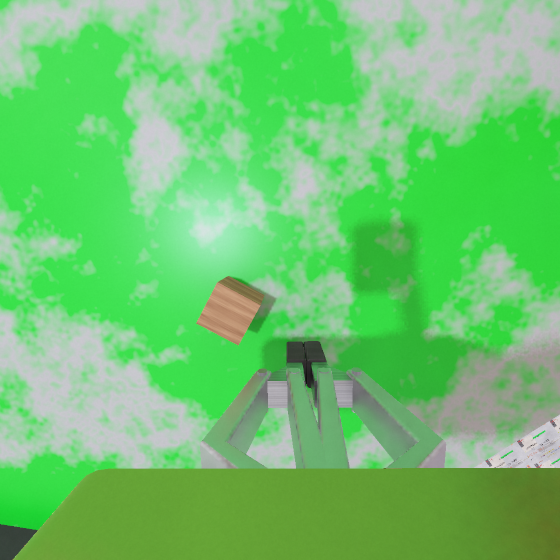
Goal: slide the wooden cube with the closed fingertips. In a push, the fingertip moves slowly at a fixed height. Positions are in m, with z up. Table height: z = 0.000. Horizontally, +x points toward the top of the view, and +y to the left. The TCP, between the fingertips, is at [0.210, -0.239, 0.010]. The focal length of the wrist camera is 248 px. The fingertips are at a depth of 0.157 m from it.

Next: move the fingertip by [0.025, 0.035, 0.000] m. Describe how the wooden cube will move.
It slides along with almost no turn.

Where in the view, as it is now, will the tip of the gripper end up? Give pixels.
[247, 315]

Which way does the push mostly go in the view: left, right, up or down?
left
